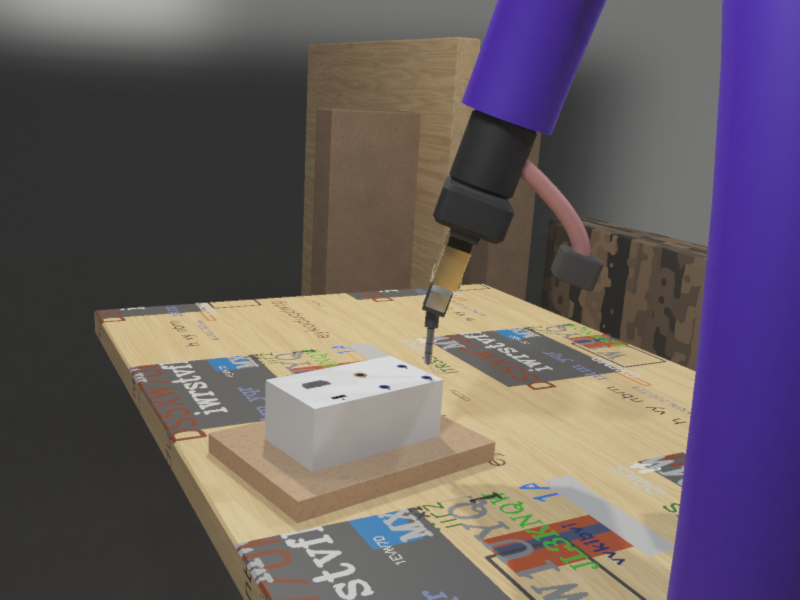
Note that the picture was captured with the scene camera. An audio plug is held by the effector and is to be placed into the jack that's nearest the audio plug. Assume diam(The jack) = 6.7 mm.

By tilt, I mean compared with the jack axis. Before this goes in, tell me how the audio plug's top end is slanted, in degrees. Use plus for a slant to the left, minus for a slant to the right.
-2°
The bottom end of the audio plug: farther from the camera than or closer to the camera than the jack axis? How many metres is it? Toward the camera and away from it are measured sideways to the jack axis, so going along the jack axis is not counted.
Can't tell exactly from this view: somewhere between 0.0000 m and 0.0100 m farther. I'd look again from closer, or from another side.
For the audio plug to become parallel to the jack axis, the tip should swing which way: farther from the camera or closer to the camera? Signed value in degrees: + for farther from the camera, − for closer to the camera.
9
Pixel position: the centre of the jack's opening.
(426, 377)
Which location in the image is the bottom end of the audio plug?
(427, 364)
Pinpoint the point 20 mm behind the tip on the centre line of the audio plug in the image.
(429, 339)
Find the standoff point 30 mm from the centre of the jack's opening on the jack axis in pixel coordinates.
(428, 341)
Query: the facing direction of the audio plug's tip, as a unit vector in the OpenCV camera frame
[-0.10, 0.99, 0.09]
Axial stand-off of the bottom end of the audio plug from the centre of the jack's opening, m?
0.0103 m
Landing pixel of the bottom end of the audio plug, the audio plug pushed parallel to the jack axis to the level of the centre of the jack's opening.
(426, 376)
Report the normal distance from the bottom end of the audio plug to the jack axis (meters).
0.0027
